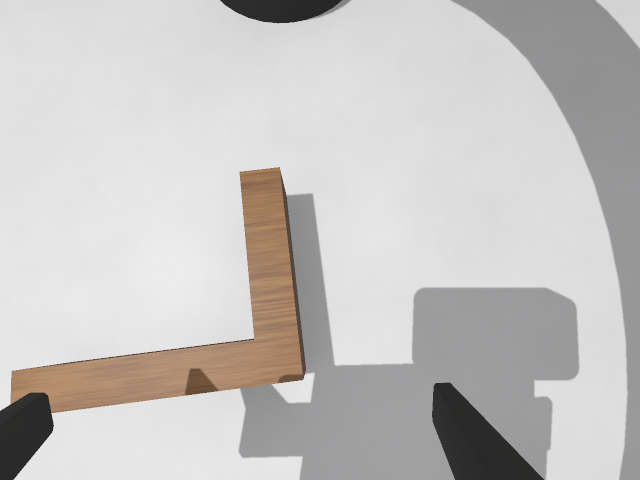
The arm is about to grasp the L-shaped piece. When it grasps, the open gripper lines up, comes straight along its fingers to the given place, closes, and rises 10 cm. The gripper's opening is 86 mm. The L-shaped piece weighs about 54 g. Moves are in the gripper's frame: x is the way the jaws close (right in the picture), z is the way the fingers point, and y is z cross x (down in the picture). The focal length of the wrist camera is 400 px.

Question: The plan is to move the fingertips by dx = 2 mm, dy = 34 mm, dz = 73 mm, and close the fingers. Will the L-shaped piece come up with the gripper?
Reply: No.

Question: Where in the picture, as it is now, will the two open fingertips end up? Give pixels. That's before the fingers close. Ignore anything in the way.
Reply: (179, 371) and (383, 366)

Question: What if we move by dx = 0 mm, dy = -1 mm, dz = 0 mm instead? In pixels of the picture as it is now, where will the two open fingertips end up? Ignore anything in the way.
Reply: (50, 406) and (432, 396)

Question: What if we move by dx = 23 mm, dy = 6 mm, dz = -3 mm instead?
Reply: (149, 441) and (537, 431)

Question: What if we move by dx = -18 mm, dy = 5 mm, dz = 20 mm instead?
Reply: (35, 382) and (346, 375)

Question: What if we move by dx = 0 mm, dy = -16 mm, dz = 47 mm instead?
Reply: (134, 278) and (394, 272)

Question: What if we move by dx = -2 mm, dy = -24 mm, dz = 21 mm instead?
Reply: (79, 281) and (406, 273)

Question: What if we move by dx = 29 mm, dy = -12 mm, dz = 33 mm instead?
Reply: (212, 301) and (498, 295)
